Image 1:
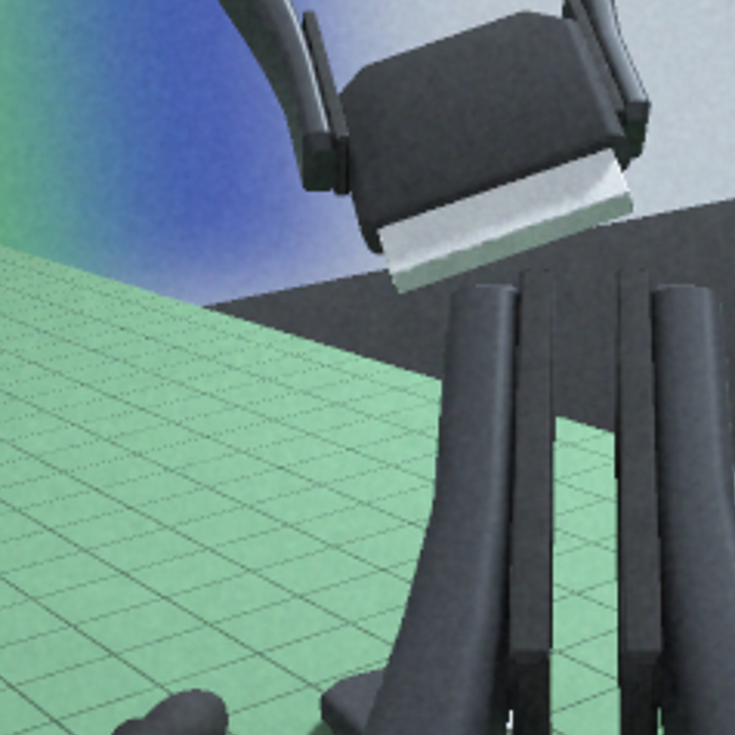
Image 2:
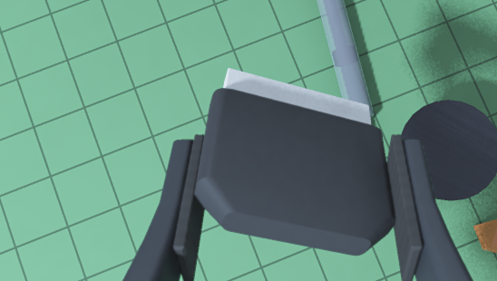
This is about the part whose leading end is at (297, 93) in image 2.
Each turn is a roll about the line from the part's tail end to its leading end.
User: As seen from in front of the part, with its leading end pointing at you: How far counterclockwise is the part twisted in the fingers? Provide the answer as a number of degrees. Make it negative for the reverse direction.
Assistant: 18
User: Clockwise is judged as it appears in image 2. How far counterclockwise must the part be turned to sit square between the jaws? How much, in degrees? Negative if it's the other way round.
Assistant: 18
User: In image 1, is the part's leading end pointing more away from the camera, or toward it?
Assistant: toward
